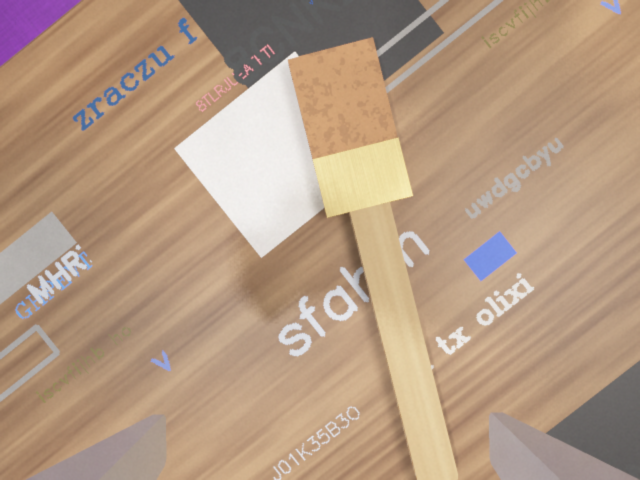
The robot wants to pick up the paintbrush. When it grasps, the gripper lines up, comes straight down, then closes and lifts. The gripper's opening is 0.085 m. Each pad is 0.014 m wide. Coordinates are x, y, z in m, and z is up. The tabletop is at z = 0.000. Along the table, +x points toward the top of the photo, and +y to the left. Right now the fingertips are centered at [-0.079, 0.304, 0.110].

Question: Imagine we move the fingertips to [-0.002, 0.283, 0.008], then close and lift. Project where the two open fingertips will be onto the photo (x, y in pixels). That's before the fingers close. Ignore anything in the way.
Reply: [278, 178] and [469, 176]

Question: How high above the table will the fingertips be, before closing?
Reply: 0.008 m

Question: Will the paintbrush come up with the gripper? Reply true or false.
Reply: true

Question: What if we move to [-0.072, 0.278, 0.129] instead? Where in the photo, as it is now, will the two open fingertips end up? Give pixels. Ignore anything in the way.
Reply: [254, 441] and [631, 439]

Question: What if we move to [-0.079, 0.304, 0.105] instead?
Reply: [170, 431] and [484, 429]

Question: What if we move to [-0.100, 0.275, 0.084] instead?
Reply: [282, 473] and [556, 471]

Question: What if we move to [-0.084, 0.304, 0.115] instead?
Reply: [160, 465] and [495, 463]

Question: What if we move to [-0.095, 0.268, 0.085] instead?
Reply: [304, 458] and [581, 457]

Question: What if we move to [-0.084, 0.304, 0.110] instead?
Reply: [166, 455] and [489, 453]
